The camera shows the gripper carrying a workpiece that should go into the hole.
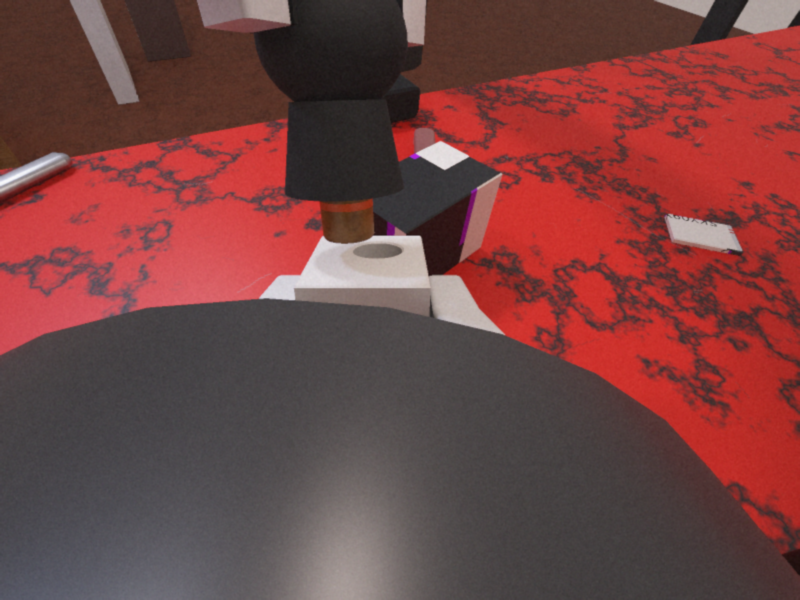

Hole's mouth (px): [377, 249]
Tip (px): [349, 236]
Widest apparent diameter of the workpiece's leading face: 48 px
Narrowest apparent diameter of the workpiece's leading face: 14 px
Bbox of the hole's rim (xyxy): [352, 241, 402, 257]
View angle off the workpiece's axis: 73°
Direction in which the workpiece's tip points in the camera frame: [0.03, 0.89, 0.46]
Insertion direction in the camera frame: [0.00, 0.89, 0.45]
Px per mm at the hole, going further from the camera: 1.2

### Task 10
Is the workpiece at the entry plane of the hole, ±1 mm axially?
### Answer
No
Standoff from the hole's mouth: 5.3 mm
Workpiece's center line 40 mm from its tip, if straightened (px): [339, 60]
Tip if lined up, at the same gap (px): [377, 231]
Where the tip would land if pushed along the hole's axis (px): [350, 254]

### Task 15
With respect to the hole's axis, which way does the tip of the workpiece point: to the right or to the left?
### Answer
Right

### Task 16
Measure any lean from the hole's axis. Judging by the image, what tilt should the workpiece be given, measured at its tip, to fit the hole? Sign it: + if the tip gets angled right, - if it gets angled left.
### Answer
-2°

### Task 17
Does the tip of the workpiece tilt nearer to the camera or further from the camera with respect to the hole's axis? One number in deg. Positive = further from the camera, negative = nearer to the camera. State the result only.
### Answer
0

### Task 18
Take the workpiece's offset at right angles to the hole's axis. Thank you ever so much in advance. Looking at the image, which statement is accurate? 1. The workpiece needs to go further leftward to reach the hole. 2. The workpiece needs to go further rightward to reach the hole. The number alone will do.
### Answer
2

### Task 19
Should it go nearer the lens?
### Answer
No

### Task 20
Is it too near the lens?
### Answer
Yes
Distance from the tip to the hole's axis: 8.6 mm
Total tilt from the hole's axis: 2°
